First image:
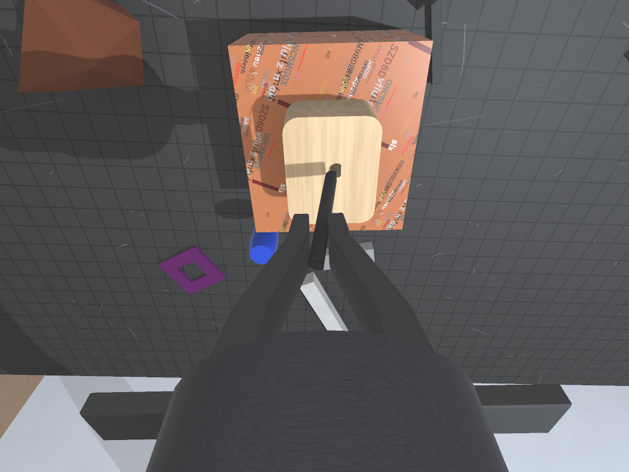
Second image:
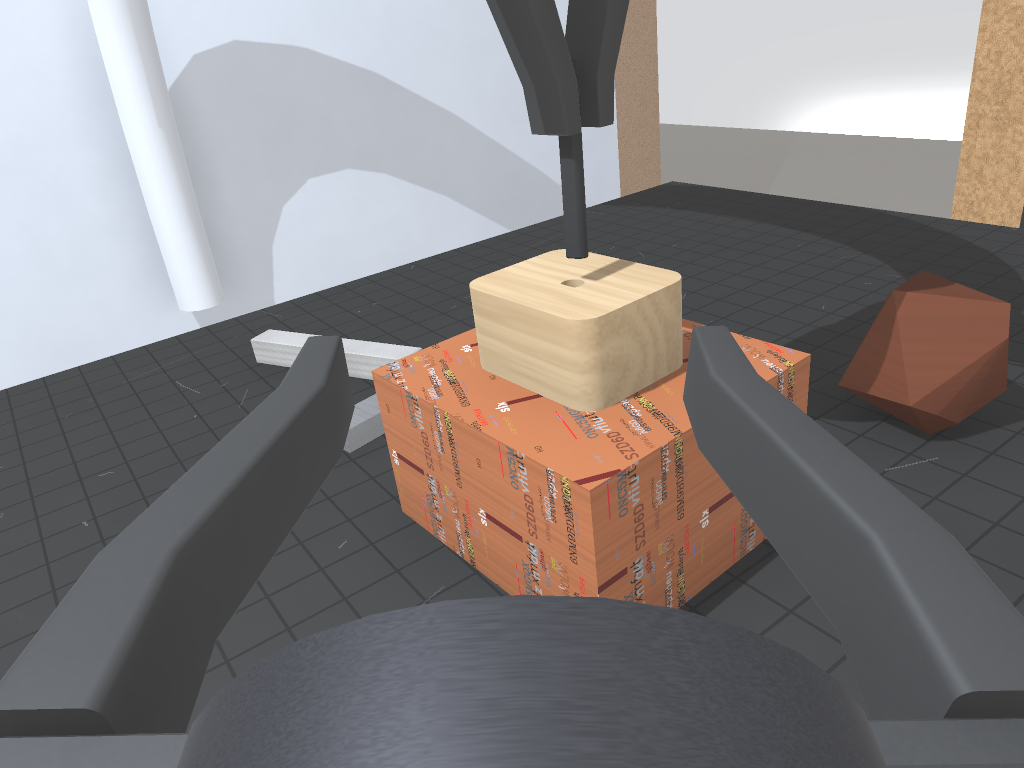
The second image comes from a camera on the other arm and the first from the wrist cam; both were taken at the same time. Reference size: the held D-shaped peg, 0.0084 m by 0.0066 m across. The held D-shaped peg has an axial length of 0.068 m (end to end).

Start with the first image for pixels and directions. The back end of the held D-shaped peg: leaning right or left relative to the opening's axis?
left
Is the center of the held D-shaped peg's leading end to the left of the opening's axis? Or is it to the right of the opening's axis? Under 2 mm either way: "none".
left
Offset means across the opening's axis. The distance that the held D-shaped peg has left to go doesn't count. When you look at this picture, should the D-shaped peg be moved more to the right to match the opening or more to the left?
right
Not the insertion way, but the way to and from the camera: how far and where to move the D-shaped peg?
1.2 mm farther from the camera
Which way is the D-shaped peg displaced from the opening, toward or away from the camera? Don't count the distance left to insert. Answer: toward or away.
toward
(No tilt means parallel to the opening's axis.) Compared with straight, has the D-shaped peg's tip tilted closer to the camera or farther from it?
Closer to the camera.
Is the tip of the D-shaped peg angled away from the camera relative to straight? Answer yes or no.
no
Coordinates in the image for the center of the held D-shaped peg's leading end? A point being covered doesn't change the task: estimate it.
[332, 176]
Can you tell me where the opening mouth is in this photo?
[336, 170]
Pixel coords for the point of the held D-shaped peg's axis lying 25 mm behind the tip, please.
[328, 203]
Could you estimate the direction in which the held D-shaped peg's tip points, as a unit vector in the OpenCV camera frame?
[0.13, -0.68, 0.72]
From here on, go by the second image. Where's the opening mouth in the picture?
[572, 283]
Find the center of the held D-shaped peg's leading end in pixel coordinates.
[577, 258]
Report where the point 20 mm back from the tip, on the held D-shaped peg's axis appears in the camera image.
[574, 202]
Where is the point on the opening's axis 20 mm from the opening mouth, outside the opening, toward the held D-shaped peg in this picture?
[568, 231]
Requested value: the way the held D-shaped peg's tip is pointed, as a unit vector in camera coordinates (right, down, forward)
[0.09, 0.96, 0.27]
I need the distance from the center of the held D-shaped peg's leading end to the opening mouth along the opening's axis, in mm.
9.3
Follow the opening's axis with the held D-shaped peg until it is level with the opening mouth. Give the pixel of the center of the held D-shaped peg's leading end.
[579, 281]
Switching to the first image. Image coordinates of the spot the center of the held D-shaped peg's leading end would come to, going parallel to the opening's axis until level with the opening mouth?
[331, 169]
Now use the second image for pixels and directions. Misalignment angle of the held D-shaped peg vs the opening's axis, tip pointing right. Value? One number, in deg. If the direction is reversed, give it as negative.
-1.1
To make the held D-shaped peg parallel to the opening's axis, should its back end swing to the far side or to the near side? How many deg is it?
10.7° to the near side
